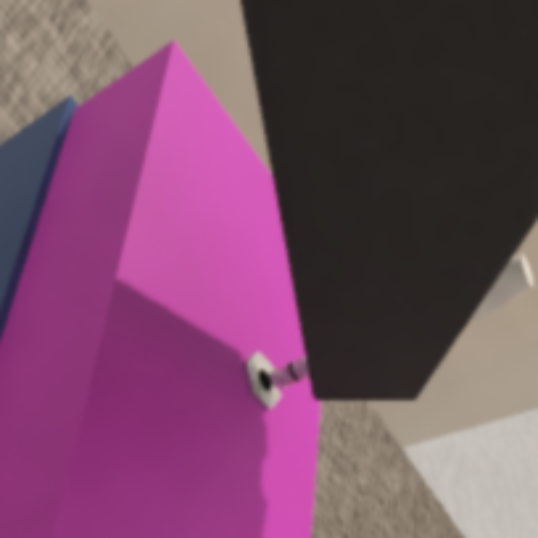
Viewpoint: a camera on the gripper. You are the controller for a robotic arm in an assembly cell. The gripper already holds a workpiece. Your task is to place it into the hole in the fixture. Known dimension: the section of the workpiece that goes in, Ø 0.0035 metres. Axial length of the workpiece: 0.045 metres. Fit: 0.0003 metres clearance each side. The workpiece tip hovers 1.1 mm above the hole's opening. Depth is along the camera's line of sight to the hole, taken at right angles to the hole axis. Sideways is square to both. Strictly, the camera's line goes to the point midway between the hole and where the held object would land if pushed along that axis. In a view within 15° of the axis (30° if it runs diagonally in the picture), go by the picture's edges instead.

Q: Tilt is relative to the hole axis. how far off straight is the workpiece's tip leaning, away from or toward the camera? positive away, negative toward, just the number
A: -3°
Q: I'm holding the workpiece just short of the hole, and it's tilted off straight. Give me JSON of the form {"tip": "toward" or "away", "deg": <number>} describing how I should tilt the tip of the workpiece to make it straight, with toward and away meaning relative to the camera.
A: {"tip": "away", "deg": 3}
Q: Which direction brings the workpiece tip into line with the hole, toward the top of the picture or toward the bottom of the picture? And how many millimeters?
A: 0.6 mm up
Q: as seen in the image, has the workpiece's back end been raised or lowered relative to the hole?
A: it's been raised.
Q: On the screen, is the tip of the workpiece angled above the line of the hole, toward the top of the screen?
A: No
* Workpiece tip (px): (273, 381)
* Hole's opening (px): (264, 380)
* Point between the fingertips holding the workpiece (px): (362, 346)
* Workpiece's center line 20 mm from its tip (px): (376, 336)
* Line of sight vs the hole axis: 61°
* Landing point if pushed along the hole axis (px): (267, 383)
